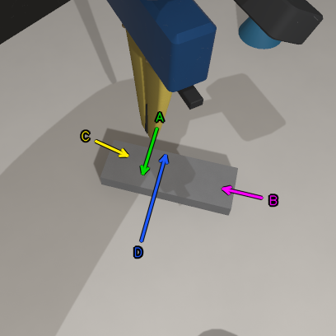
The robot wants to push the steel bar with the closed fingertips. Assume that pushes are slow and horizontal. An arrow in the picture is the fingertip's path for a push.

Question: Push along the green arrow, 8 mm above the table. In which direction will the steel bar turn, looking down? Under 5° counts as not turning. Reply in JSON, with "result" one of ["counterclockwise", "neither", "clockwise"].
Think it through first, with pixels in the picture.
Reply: The push goes from (156, 128) to (142, 173).
In the picture, it goes mostly down.
The center of mass is at (169, 176).
The push's line passes left of the center of mass.
Pushing down, left of the center of mass, turns it counterclockwise.
Answer: {"result": "counterclockwise"}
